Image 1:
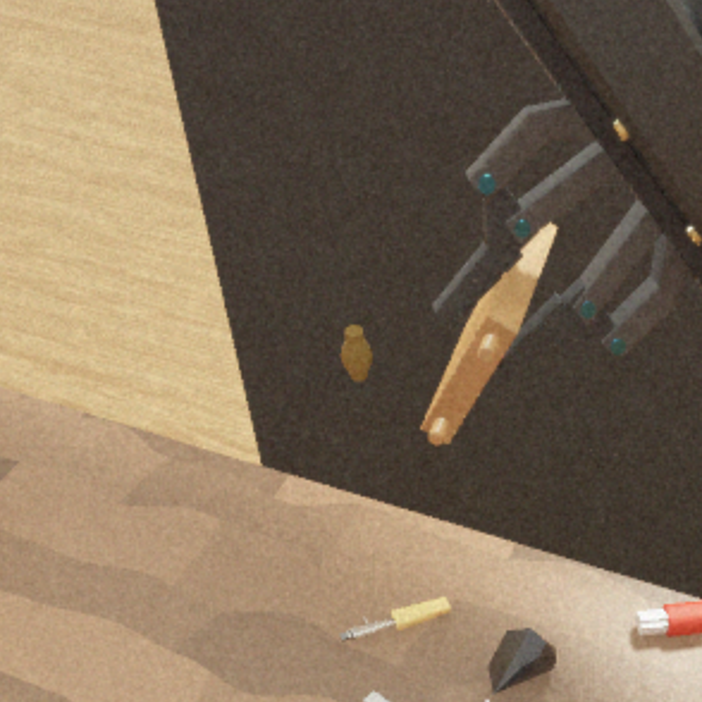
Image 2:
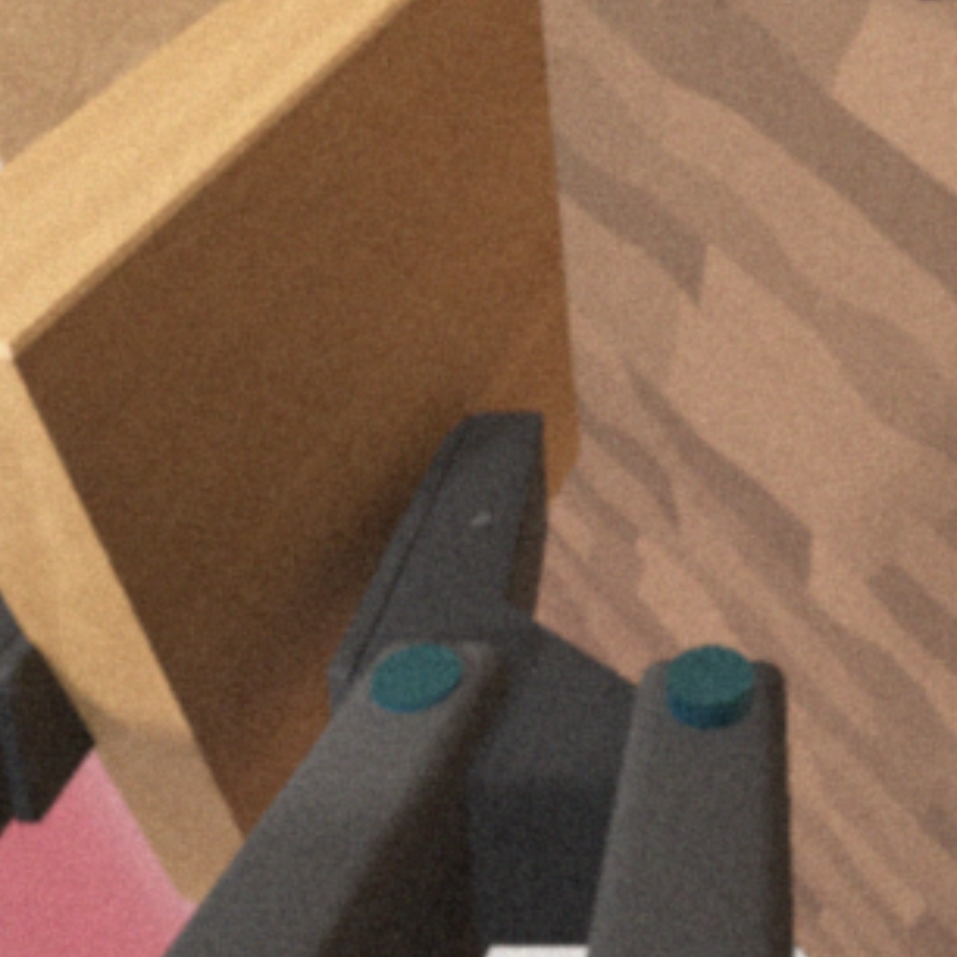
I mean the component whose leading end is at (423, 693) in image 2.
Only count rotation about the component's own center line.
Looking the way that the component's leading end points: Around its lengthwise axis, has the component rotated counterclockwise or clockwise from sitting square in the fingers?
Clockwise
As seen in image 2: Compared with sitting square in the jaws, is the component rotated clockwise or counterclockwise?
Clockwise
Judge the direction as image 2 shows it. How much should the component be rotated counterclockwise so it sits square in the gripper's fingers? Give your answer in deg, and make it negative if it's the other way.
19
